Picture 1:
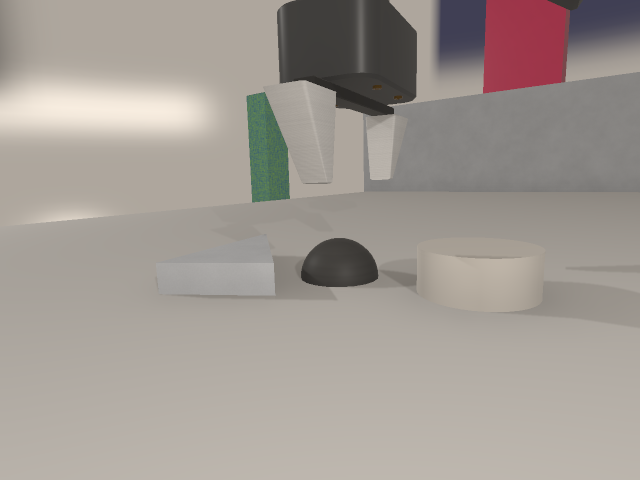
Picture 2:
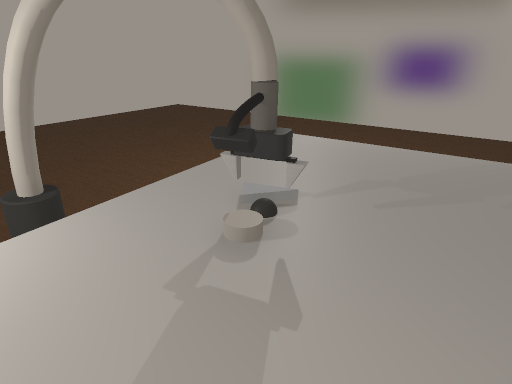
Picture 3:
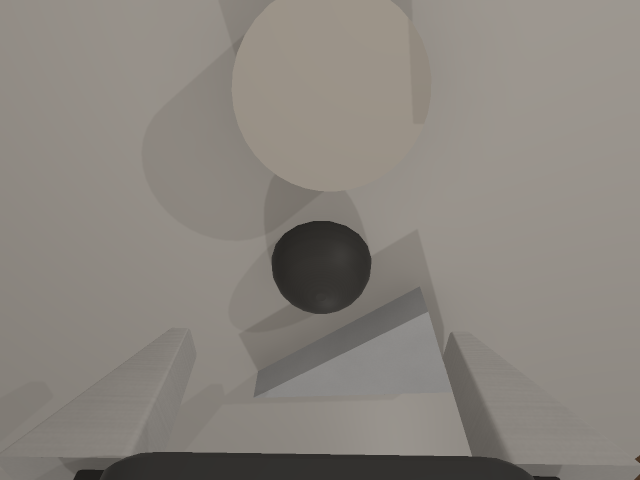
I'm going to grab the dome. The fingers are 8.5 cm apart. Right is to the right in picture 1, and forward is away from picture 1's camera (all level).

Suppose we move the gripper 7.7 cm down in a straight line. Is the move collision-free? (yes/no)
no
